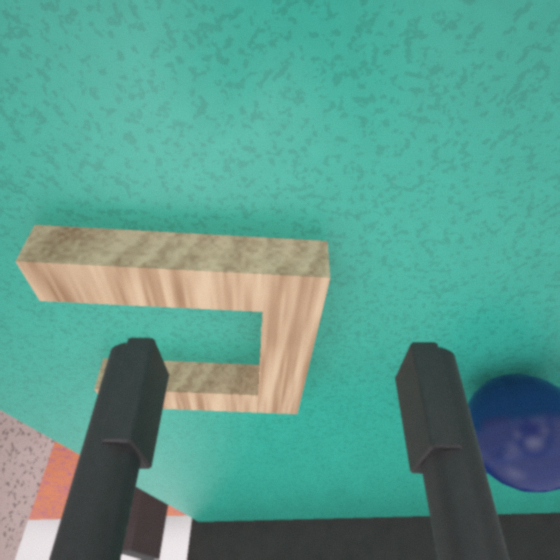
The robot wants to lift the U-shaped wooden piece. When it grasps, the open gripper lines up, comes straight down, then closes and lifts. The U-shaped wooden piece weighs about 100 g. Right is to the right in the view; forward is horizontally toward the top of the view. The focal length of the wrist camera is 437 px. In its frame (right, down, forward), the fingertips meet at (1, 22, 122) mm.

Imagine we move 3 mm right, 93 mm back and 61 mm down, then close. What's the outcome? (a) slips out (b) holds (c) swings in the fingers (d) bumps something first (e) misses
b

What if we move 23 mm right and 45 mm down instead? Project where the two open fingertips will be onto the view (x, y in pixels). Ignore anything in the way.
(253, 242) and (447, 244)

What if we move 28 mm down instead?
(178, 279) and (387, 282)
